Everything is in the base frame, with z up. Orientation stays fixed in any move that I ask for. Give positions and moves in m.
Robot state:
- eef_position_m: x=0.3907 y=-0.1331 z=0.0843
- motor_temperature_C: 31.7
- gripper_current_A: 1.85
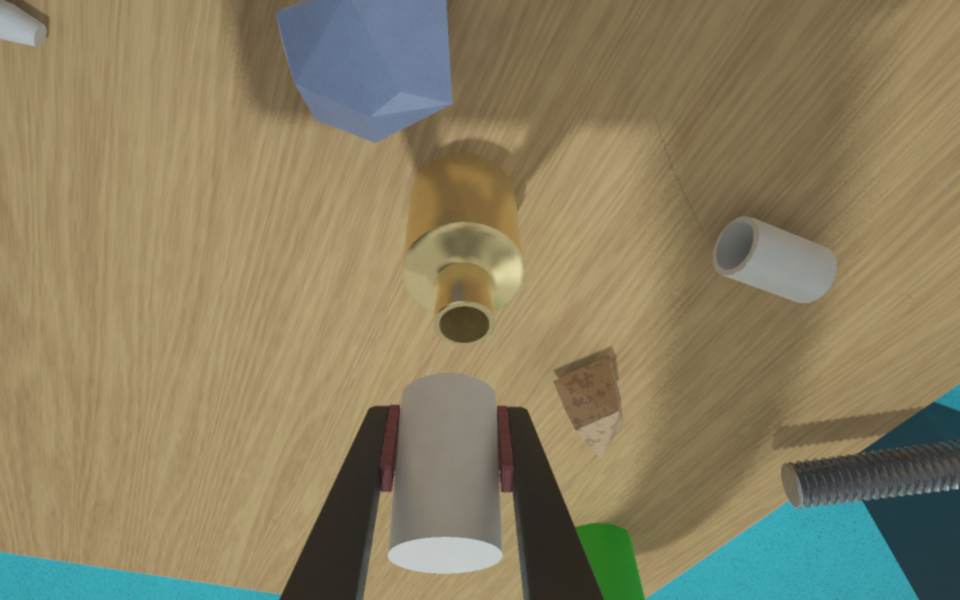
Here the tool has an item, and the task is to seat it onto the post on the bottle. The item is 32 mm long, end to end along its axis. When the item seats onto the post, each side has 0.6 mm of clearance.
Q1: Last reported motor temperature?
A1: 31.7 C

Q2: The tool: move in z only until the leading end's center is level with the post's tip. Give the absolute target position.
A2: x=0.3907 y=-0.1331 z=0.0607

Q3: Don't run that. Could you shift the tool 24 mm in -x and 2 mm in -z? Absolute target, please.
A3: x=0.3667 y=-0.1331 z=0.0823
